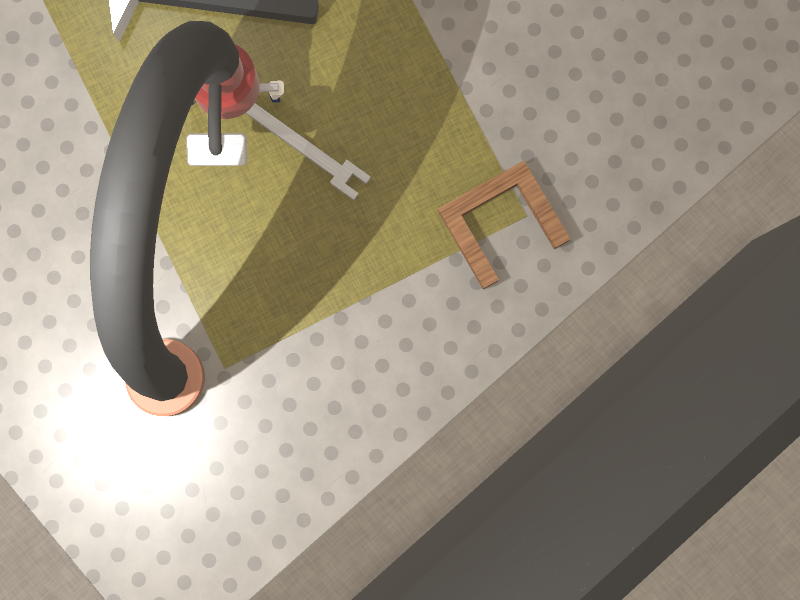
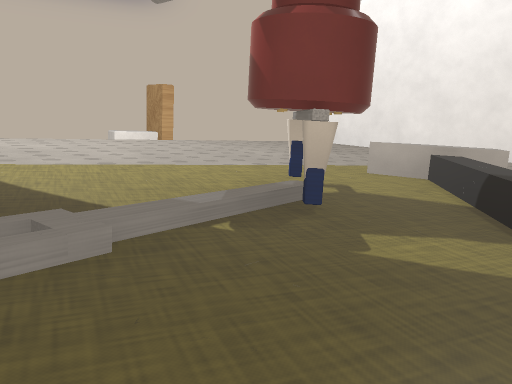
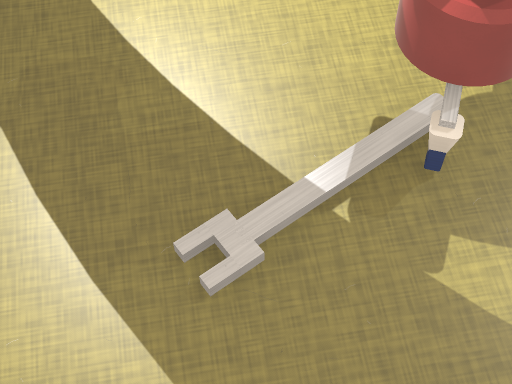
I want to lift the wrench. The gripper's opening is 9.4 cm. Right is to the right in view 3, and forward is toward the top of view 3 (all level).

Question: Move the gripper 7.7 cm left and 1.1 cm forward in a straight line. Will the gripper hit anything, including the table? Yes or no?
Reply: Yes
